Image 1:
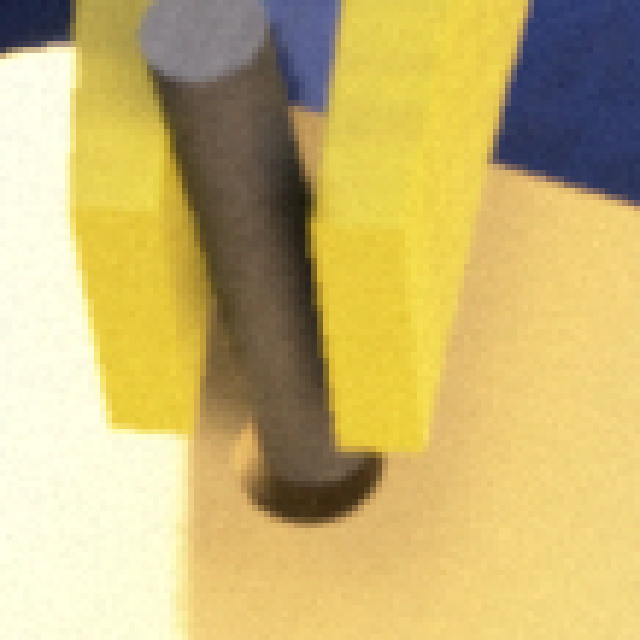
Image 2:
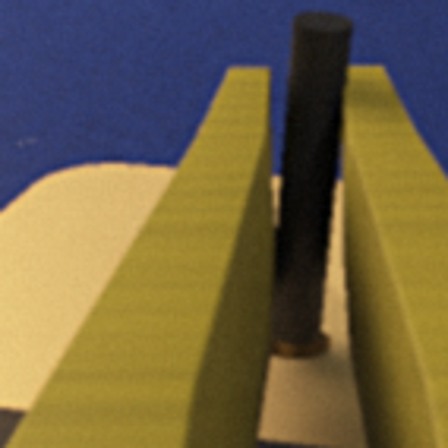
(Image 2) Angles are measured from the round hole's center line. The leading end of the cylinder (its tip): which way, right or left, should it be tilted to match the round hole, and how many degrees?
Right, 6°
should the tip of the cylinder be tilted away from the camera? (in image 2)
no
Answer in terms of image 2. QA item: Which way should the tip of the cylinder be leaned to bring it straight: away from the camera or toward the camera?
The tip should be leaned 4° toward the camera.
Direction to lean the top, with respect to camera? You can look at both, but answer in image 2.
Away from the camera.
